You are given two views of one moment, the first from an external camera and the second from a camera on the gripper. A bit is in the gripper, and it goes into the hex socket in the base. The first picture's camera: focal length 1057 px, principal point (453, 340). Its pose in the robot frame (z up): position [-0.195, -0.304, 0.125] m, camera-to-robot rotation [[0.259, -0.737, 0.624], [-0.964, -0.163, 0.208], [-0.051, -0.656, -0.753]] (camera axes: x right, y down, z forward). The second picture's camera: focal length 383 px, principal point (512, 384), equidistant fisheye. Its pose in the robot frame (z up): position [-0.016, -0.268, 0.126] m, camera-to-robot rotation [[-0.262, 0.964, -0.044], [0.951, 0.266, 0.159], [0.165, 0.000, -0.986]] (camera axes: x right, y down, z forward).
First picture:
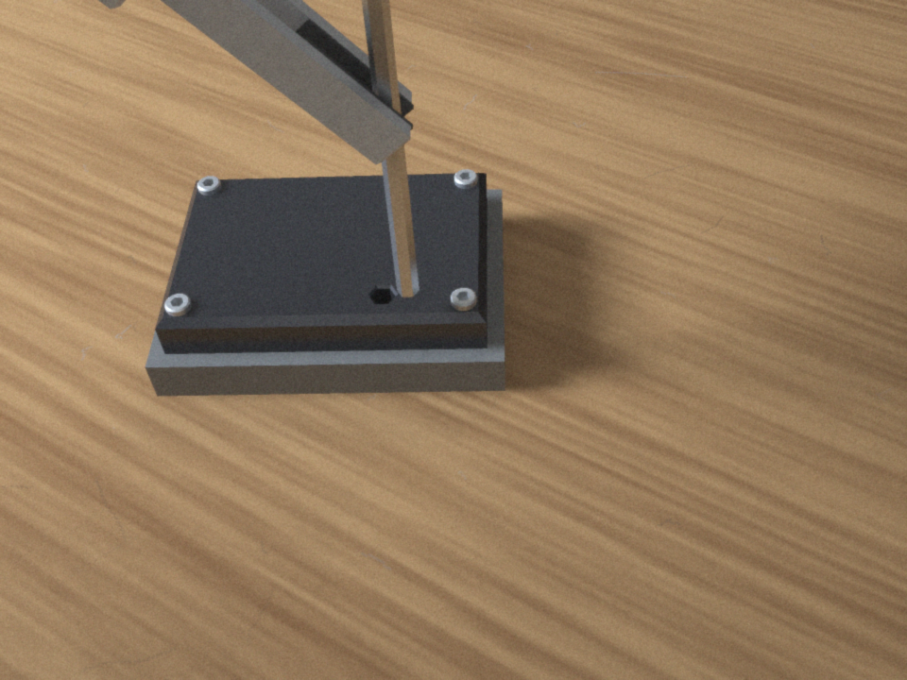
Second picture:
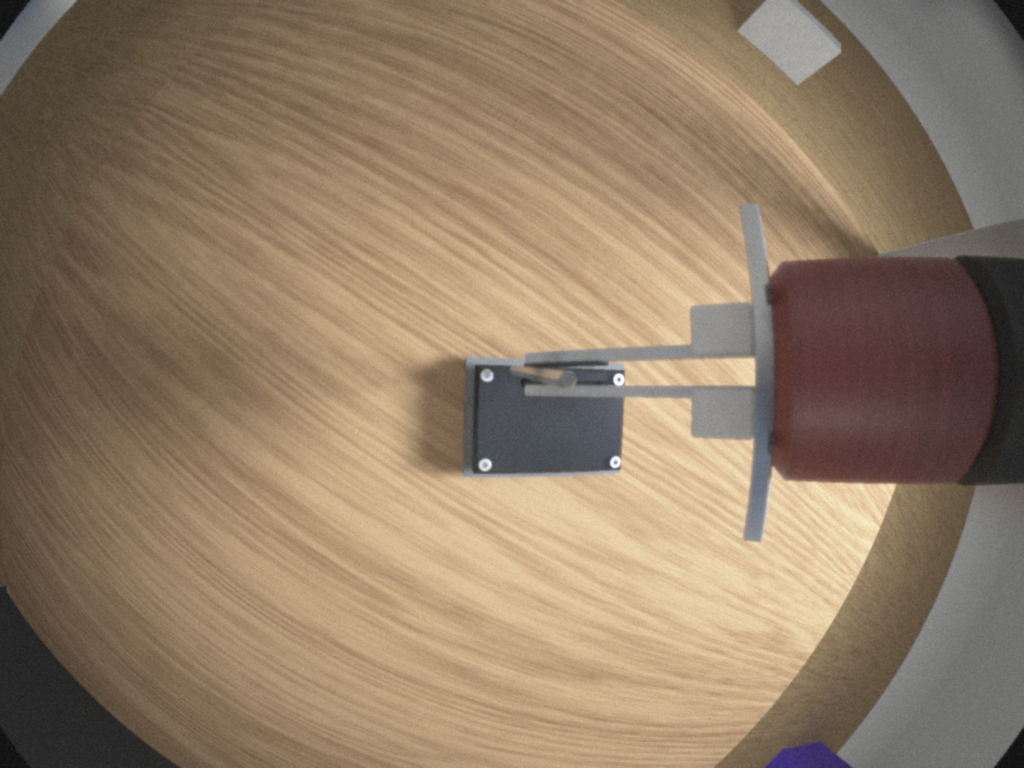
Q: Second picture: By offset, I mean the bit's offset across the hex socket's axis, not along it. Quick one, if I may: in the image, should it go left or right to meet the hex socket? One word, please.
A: right
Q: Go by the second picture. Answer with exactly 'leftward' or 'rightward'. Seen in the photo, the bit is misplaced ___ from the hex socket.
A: leftward
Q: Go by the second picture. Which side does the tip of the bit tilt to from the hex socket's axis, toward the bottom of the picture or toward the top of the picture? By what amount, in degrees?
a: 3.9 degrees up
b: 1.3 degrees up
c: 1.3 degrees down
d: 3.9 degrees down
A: a
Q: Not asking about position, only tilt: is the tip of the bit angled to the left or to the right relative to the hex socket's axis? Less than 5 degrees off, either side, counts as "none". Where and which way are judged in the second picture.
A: none
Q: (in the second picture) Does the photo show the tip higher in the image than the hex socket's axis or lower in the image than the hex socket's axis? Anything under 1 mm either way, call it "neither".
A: higher
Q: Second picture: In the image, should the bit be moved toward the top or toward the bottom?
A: Bottom
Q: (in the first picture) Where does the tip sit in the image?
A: (408, 291)
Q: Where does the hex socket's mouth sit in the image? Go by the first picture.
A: (382, 294)
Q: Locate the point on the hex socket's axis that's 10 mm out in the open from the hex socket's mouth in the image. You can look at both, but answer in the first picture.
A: (378, 266)
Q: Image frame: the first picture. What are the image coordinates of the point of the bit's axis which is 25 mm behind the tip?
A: (398, 208)
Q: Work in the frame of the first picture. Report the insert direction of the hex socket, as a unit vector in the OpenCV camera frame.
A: [0.05, 0.66, 0.75]
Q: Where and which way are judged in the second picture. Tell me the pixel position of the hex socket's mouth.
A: (525, 382)
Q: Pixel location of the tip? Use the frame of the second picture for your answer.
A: (514, 369)
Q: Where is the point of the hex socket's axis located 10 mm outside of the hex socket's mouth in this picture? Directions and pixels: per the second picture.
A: (530, 382)
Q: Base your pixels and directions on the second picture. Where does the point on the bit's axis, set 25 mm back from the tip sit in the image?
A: (524, 371)
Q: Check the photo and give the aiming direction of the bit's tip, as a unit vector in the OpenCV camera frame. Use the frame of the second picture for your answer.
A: [-0.17, -0.07, 0.98]
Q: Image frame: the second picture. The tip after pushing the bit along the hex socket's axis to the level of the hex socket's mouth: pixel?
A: (512, 370)
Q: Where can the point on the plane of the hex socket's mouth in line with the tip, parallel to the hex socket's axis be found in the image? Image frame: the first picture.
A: (410, 311)
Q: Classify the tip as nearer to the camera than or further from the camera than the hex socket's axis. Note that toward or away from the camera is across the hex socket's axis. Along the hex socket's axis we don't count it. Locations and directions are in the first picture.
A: nearer
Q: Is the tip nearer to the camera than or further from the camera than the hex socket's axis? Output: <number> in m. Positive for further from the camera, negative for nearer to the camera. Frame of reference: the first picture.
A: -0.0069
